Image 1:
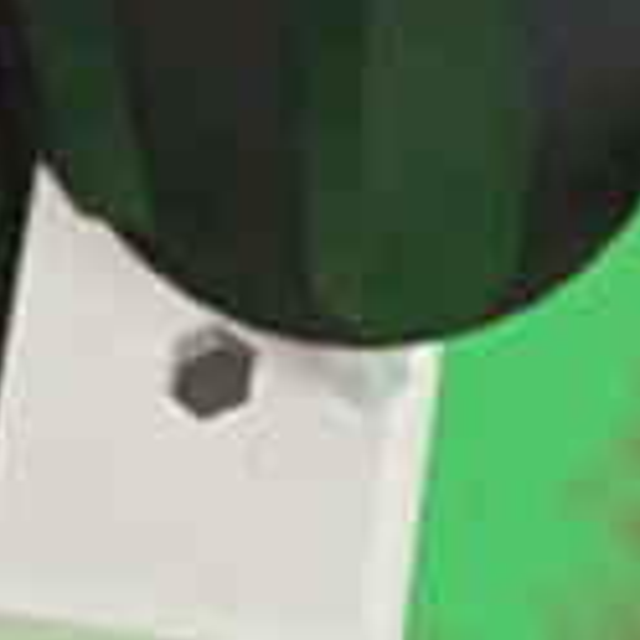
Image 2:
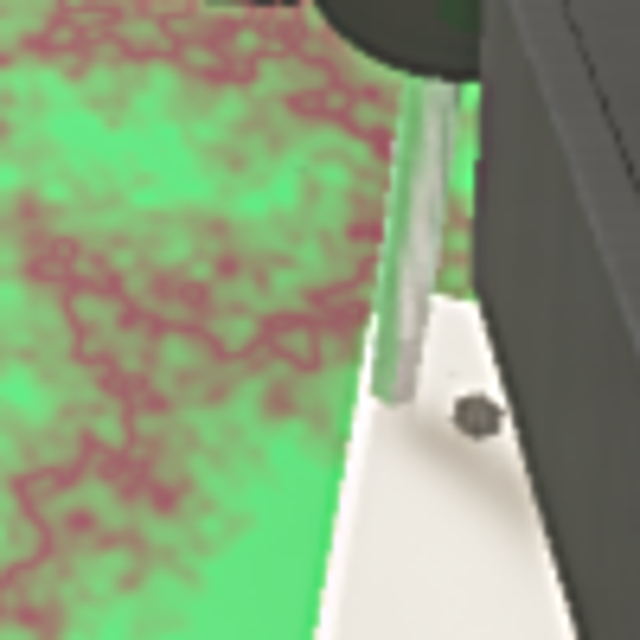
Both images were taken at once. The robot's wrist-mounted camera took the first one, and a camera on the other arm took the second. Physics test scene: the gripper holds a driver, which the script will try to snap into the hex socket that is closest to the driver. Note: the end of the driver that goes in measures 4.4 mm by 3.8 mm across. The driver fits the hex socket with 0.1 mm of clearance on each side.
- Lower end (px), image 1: [366, 363]
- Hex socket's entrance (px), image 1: [209, 371]
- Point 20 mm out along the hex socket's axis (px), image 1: [184, 261]
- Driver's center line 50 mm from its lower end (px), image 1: [367, 41]
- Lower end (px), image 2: [391, 386]
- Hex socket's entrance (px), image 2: [478, 416]
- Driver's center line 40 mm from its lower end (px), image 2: [433, 78]
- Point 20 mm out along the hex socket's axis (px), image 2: [506, 274]
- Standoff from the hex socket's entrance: 2.7 mm
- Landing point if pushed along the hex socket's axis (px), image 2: [388, 405]
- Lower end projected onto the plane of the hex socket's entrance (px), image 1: [367, 377]

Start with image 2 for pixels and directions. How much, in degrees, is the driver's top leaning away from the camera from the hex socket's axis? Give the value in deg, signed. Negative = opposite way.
1

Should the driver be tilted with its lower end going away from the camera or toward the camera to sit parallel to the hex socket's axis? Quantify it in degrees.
Away, 1°

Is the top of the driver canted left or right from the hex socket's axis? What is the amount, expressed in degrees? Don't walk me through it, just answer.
Left, 1°

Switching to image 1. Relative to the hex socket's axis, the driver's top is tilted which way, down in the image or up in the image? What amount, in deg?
Down, 1°

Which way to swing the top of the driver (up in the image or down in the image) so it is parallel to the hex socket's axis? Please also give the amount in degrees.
Up, 1°

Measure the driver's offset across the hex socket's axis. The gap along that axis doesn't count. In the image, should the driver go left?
Yes

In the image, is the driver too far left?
No
